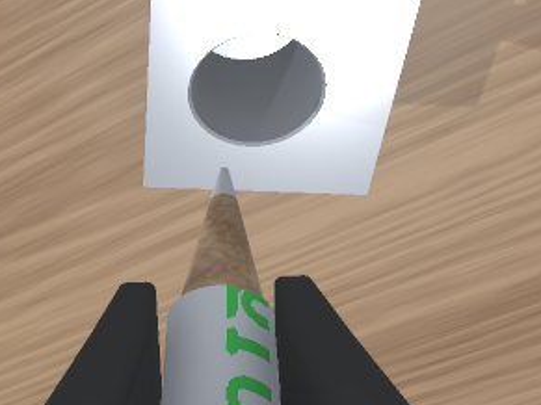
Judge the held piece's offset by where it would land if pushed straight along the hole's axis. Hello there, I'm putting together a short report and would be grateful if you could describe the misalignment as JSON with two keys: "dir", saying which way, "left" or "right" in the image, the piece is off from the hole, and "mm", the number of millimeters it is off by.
{"dir": "left", "mm": 6}
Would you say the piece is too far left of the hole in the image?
Yes
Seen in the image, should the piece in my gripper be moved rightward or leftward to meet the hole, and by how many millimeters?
Rightward, 6 mm
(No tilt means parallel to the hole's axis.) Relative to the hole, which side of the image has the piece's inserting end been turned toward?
Right
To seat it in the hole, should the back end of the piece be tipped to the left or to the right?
right
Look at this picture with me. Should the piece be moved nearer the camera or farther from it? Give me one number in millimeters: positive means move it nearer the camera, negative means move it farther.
+2 mm
